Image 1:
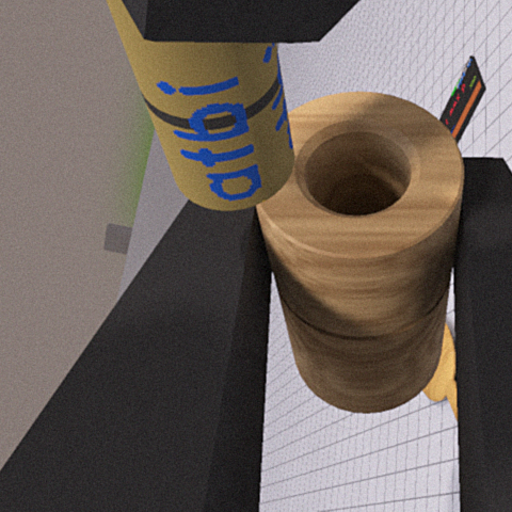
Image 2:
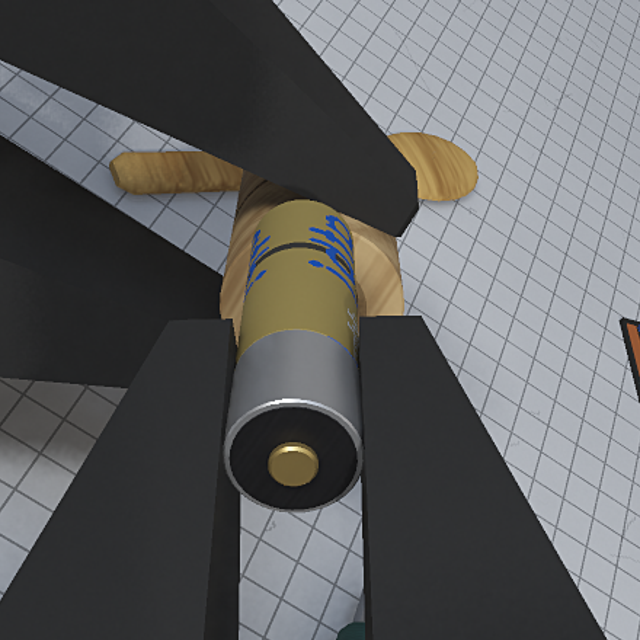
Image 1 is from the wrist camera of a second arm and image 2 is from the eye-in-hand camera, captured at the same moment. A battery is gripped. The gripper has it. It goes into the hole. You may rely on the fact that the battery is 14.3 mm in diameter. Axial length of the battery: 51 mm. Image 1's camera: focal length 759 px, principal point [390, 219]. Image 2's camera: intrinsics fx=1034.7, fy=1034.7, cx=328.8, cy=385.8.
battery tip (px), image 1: [234, 163]
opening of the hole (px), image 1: [357, 166]
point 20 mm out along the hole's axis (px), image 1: [351, 58]
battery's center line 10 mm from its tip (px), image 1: [219, 105]
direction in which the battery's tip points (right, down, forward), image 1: [0.00, 0.57, 0.82]
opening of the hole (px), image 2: [312, 309]
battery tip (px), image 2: [303, 246]
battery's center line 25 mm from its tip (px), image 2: [299, 335]
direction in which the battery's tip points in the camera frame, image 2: [0.00, -0.54, 0.84]
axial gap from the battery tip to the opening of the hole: 11.6 mm
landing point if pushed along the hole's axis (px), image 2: [304, 213]
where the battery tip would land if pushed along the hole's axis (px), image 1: [249, 219]
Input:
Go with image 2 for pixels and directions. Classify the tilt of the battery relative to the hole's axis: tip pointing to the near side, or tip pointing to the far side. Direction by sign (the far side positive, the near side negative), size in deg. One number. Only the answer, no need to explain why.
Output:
0
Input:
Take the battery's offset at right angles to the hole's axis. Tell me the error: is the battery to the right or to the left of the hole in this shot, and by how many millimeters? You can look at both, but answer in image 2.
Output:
To the left, 1.7 millimeters
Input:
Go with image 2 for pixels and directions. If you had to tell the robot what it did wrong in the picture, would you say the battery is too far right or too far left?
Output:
I'd say it's too far left.
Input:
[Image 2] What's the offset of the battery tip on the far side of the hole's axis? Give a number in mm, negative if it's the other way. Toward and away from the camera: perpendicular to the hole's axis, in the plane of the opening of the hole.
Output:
-16.4
